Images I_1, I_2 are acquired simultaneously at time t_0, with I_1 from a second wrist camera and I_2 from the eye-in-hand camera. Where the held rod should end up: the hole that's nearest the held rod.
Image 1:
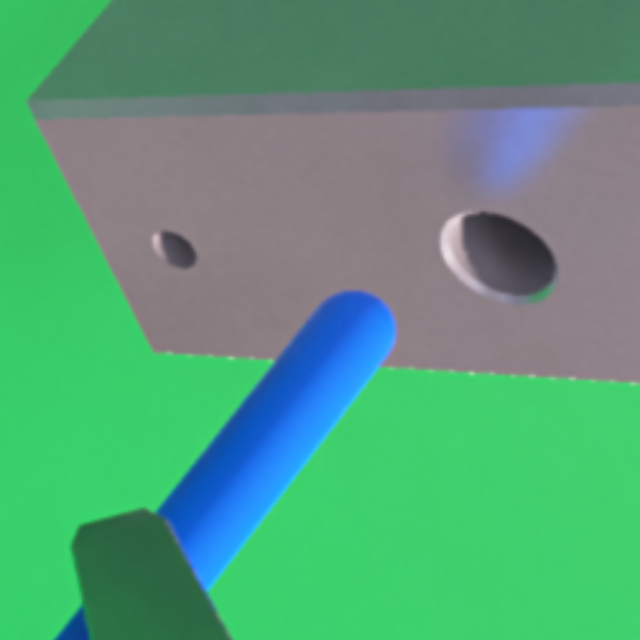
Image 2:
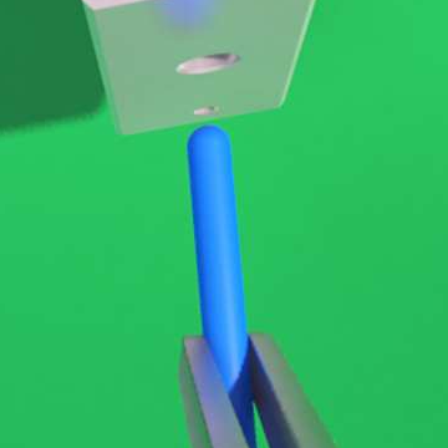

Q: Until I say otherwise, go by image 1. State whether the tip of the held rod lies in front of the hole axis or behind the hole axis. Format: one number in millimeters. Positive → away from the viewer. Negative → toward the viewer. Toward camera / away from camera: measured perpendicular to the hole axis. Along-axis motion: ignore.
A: 2.5
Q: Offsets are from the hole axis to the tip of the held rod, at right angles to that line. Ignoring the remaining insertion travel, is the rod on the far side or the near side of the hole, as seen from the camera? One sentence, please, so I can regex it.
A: It is on the far side.
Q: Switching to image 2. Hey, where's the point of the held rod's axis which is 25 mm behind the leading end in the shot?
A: (226, 348)
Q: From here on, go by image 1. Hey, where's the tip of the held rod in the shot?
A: (371, 306)
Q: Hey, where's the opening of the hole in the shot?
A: (498, 258)
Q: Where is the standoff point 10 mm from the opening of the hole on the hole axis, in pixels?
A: (414, 375)
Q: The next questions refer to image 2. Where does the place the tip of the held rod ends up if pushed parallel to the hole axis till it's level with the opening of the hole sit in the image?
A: (198, 76)
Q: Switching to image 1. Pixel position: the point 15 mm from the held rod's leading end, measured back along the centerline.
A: (242, 472)
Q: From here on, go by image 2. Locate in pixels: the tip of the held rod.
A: (206, 126)
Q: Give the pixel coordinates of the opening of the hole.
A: (209, 63)
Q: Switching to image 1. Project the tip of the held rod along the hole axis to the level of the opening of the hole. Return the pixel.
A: (418, 242)
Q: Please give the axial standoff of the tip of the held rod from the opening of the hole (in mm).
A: 5.7 mm
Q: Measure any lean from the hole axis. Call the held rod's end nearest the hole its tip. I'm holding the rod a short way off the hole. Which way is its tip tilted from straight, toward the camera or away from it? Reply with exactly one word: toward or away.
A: away
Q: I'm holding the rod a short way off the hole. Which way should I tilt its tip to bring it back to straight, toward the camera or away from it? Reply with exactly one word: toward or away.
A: toward
